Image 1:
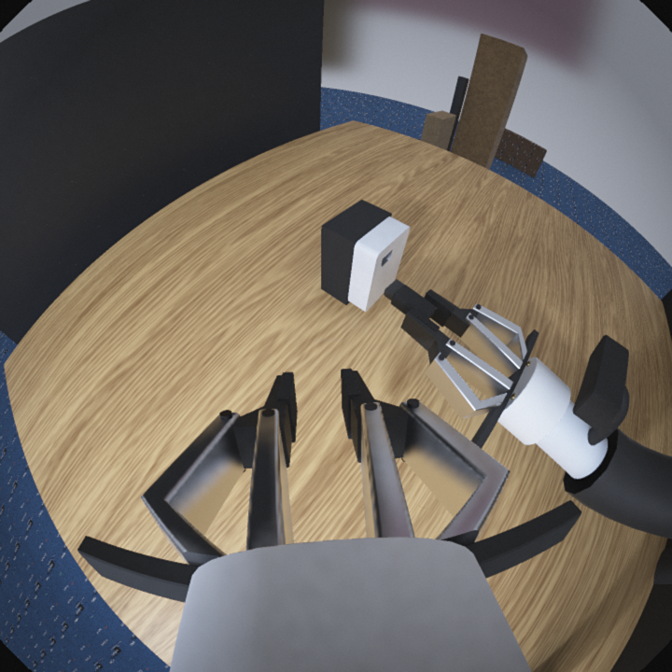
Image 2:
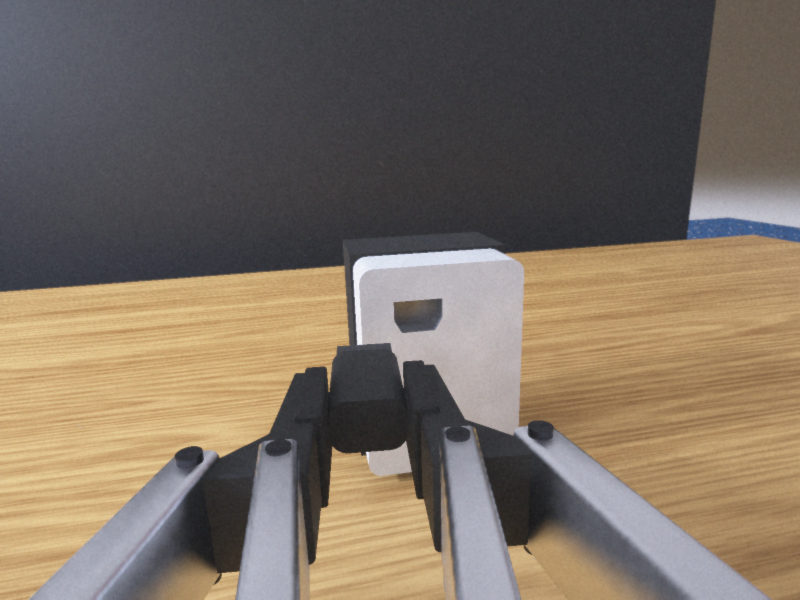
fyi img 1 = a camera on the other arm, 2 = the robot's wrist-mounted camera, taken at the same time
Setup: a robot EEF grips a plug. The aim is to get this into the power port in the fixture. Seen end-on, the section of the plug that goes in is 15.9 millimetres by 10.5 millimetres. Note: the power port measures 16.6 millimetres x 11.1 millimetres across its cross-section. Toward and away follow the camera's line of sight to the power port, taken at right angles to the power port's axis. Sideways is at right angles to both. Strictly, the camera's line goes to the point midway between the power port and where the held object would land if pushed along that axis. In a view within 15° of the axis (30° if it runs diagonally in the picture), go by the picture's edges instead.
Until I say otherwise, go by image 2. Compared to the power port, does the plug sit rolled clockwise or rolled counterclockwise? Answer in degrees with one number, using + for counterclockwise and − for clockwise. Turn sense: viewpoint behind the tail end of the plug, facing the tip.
0
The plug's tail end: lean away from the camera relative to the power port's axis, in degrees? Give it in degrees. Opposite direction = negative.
-2
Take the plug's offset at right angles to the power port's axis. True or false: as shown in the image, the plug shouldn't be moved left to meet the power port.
True
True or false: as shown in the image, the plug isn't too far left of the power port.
False
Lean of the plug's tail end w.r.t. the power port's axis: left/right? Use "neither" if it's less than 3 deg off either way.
Left
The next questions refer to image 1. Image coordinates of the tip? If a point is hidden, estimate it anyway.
[389, 288]
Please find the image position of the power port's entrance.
[386, 258]
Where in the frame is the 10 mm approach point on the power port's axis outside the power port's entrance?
[396, 264]
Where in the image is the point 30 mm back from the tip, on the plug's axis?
[419, 309]
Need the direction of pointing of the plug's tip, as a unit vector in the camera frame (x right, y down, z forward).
[-0.72, -0.61, 0.33]
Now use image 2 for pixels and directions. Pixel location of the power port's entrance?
[418, 316]
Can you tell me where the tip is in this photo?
[364, 360]
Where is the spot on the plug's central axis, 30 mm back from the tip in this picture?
[367, 406]
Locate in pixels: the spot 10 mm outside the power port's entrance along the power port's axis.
[425, 325]
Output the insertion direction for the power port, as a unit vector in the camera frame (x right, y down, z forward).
[-0.17, -0.27, 0.95]
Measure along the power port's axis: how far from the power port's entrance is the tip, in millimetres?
17.3 mm
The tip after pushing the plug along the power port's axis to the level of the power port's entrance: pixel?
[359, 340]
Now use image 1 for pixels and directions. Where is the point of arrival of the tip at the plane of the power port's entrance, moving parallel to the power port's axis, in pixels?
[372, 277]
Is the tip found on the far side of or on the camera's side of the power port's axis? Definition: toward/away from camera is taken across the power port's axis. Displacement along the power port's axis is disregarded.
Camera's side
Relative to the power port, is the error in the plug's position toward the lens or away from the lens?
Toward the lens
